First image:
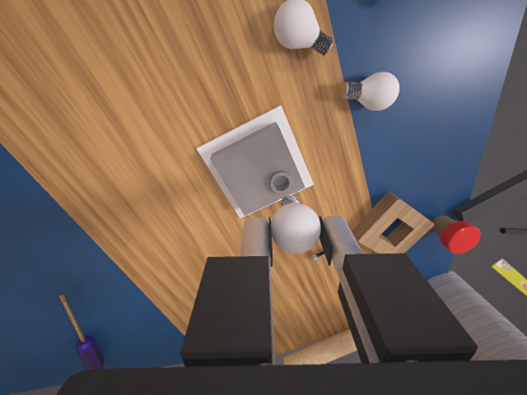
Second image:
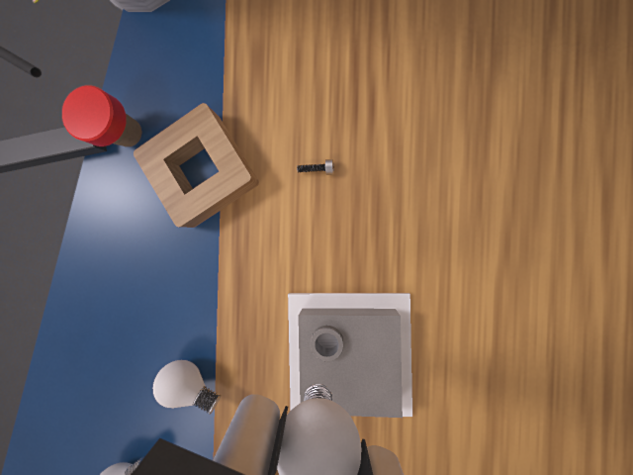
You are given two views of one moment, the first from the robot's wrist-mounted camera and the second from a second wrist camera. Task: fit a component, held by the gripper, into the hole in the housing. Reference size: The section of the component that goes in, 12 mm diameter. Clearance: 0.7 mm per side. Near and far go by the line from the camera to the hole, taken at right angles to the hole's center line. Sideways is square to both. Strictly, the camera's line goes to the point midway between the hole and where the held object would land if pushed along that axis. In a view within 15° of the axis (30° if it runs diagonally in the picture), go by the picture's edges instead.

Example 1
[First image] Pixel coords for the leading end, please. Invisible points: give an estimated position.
(289, 202)
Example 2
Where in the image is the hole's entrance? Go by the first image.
(281, 183)
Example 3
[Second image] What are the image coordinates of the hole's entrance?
(326, 345)
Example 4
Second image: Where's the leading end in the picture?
(318, 397)
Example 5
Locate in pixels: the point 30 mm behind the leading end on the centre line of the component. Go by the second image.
(318, 453)
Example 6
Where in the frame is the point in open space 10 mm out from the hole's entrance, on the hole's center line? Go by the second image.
(325, 352)
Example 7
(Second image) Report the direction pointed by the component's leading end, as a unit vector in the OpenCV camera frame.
[0.00, 0.00, 1.00]
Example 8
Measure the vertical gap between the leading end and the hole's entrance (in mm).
42.3 mm
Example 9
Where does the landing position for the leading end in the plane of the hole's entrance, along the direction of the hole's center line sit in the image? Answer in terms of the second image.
(325, 354)
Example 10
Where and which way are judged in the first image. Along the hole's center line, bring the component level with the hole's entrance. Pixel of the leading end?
(279, 177)
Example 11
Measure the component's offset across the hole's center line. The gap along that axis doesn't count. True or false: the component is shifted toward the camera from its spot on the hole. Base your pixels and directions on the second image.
False
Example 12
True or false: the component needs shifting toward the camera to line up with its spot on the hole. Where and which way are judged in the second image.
True
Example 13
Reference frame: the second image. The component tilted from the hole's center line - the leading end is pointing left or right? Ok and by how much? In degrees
left, 5.2 degrees
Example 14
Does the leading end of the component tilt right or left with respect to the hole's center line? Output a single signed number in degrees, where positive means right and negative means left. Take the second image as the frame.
-5.2
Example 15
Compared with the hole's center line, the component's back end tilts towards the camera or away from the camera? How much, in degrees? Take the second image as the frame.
towards, 1.2 degrees
